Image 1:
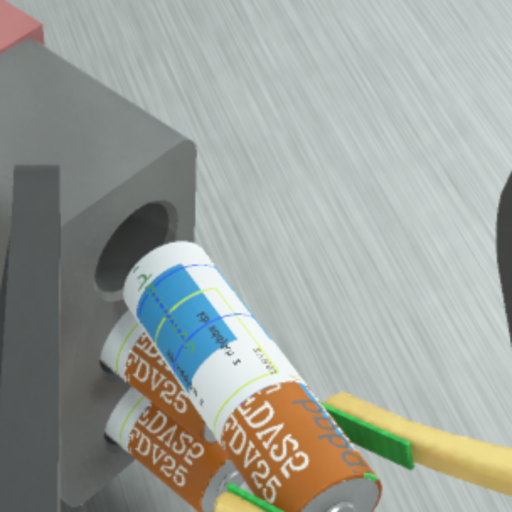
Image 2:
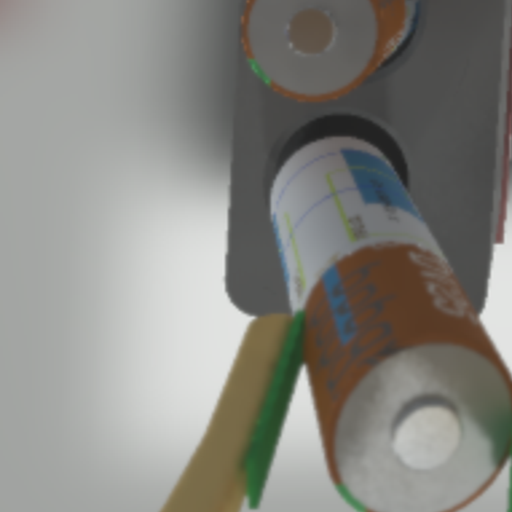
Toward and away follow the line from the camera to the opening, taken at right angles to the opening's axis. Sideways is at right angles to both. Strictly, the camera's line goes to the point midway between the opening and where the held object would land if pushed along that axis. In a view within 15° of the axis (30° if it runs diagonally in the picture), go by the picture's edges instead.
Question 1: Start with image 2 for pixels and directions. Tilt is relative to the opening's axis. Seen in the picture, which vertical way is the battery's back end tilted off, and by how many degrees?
Down, 4.7°
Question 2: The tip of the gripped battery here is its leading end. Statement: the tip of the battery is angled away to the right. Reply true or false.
false
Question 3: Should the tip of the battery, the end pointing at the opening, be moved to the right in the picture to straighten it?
Yes
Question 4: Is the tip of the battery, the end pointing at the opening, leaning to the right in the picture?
No
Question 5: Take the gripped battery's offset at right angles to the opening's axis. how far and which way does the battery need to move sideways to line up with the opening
1 mm left
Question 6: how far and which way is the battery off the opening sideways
1 mm right
